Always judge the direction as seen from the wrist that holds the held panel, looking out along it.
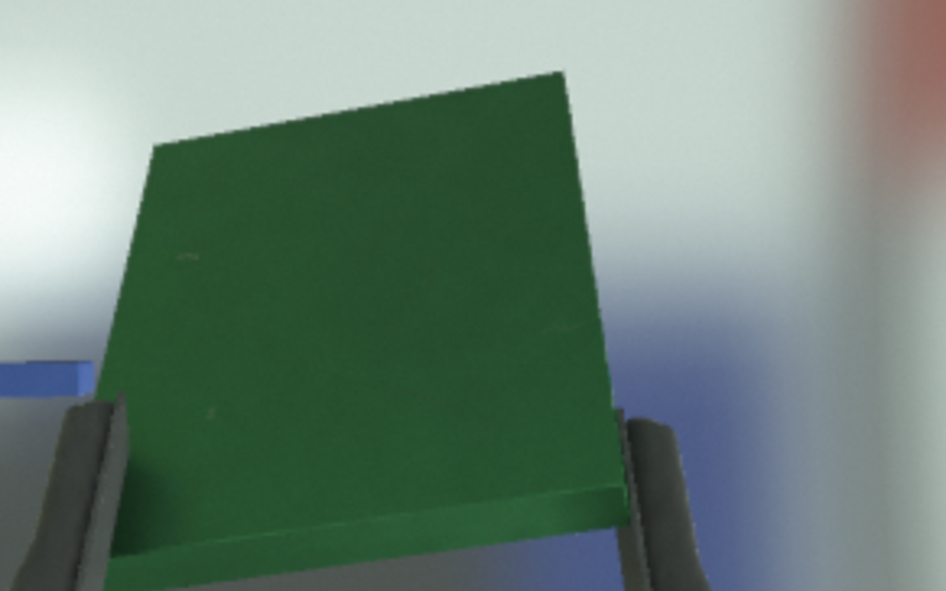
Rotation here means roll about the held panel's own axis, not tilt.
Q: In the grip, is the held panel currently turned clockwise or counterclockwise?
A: Counterclockwise
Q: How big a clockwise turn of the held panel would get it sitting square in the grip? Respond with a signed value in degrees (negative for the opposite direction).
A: 14
